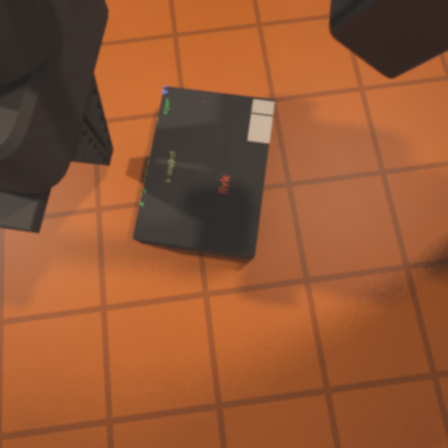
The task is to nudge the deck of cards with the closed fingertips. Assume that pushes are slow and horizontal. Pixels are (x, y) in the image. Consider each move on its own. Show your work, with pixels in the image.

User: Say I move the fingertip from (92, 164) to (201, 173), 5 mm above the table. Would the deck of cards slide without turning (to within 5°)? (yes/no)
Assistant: Center of mass: (207, 171)
The line of the push goes through the center of mass.
That leaves almost no lever to turn it.
Answer: yes

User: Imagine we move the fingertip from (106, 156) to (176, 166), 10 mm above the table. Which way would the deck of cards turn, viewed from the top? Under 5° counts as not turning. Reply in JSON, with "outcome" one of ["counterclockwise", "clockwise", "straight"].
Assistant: Center of mass: (207, 171)
Looking along the push, its line passes 1 mm left of the center of mass.
That leaves almost no lever to turn it.
Answer: {"outcome": "straight"}
